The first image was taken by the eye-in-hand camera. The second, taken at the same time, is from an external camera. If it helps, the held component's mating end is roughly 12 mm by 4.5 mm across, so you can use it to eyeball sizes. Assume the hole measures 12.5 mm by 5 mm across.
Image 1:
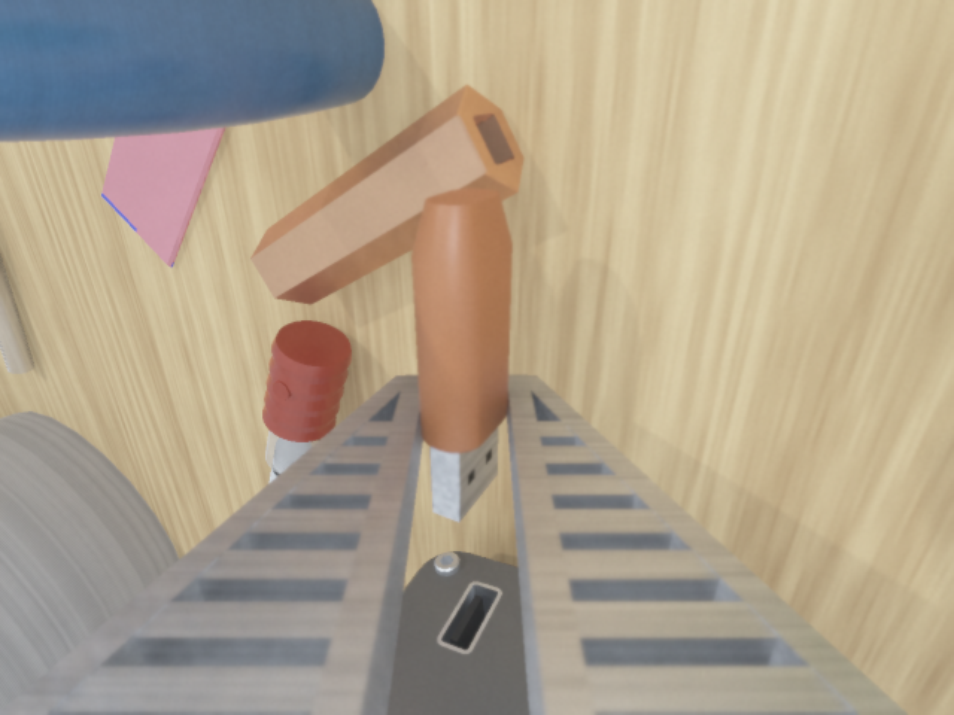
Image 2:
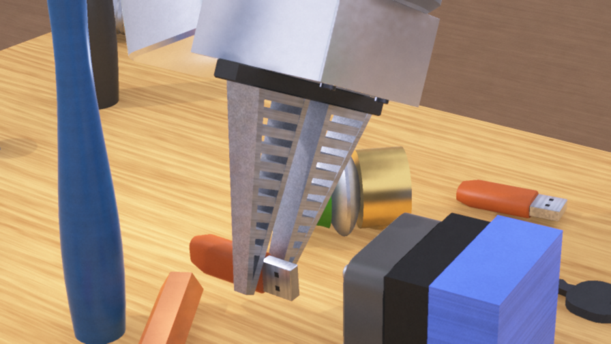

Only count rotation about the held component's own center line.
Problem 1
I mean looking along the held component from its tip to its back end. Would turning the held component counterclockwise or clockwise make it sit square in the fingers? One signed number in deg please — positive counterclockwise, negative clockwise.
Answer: -28
